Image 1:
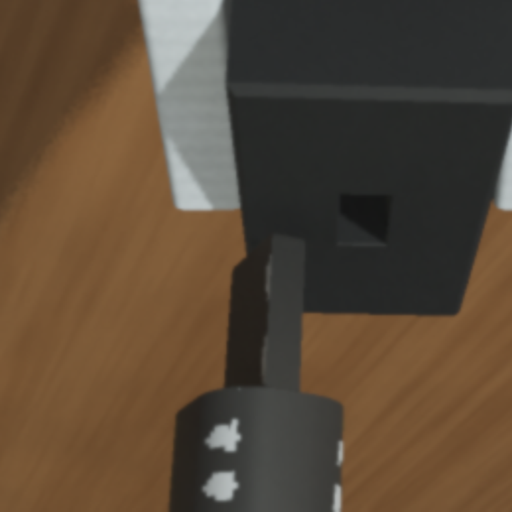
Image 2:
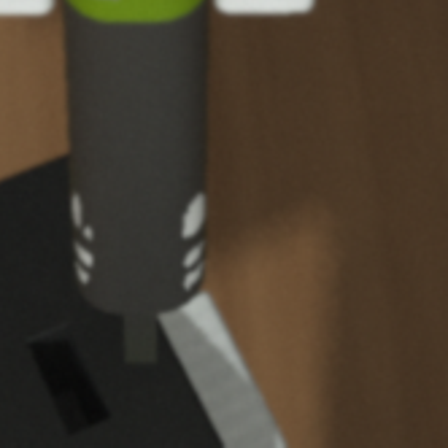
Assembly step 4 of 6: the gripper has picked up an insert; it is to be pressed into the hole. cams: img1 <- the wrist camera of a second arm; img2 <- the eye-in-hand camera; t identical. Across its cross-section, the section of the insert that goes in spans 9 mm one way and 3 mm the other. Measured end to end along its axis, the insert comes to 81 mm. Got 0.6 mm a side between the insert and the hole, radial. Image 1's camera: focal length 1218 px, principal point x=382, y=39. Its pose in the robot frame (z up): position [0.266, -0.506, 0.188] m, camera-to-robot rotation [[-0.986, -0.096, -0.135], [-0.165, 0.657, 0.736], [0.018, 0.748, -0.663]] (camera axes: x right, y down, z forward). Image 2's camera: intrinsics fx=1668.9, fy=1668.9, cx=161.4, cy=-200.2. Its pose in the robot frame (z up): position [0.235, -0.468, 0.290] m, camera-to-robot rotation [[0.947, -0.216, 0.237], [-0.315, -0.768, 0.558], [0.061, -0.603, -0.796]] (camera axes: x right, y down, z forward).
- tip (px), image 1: x=267, y=253
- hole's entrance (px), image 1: x=363, y=221
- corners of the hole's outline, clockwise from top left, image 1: x=340, y=195, x=391, y=196, x=385, y=245, x=338, y=244
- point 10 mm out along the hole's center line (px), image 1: x=362, y=334
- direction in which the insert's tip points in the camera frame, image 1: [0.00, -0.85, 0.53]
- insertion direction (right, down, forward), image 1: [0.01, -0.84, 0.54]
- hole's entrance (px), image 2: x=68, y=378
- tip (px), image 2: x=140, y=320
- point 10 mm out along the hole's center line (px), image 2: x=65, y=326
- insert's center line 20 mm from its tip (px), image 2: x=139, y=206
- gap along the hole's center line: 2.7 mm
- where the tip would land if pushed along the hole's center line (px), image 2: x=140, y=334
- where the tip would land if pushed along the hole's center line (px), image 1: x=269, y=224

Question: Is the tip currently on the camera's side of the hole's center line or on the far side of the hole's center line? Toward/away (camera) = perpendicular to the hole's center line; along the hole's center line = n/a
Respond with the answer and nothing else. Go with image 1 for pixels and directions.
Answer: far side

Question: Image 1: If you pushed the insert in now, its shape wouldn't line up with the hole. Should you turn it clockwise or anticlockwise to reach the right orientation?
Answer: Turn it anticlockwise.

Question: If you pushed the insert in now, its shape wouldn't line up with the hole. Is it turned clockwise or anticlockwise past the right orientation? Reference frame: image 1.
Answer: It's turned clockwise past it.

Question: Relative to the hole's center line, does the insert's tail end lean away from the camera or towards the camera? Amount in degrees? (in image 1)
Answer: 0 deg

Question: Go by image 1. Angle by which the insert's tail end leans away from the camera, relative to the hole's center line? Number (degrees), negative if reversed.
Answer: 0

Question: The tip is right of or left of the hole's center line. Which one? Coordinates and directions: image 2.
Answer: right

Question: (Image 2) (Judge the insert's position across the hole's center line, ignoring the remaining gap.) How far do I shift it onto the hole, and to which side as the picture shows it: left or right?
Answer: 7.1 mm to the left
